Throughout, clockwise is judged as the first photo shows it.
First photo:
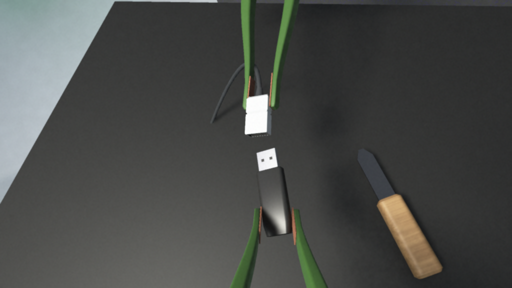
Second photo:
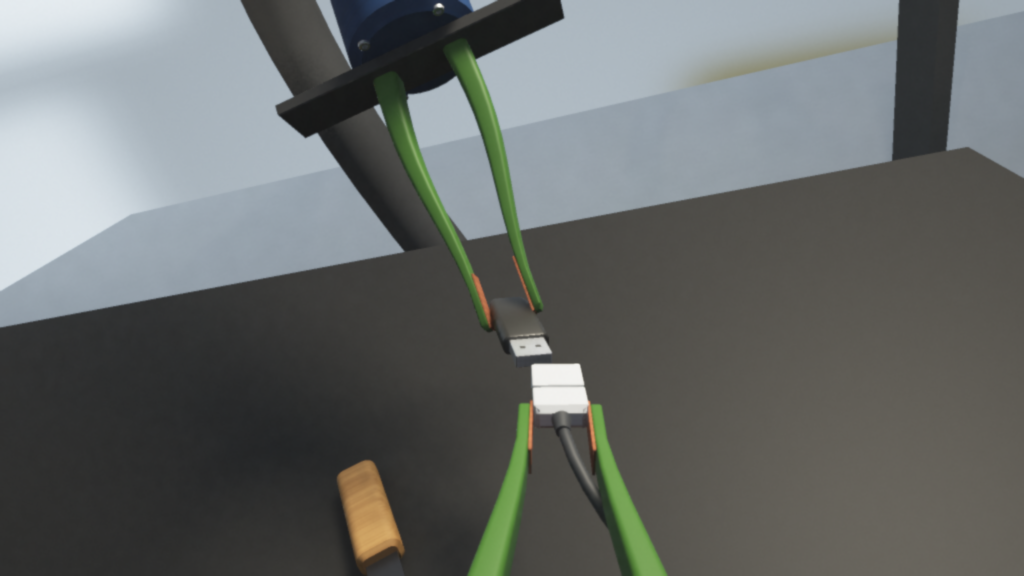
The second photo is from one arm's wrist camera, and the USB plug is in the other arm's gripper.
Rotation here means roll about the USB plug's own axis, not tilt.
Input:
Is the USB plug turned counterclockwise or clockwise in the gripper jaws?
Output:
counterclockwise
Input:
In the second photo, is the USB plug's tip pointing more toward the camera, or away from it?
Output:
toward
